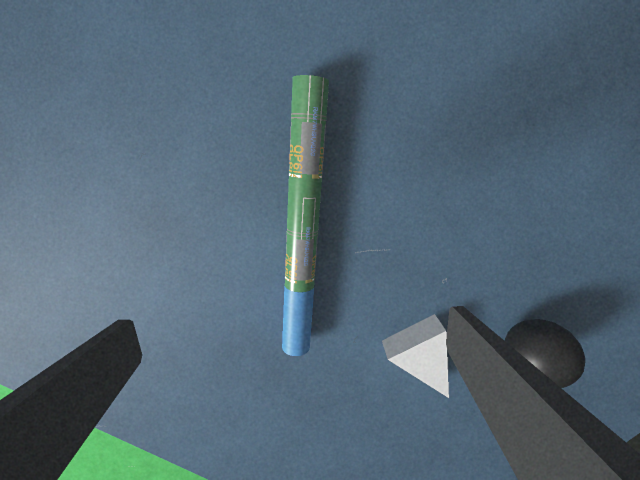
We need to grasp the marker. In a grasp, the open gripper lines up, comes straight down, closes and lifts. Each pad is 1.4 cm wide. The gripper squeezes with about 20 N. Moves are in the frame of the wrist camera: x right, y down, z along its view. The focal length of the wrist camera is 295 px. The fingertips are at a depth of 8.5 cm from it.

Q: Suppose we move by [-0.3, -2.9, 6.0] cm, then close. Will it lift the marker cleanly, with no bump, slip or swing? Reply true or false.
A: false
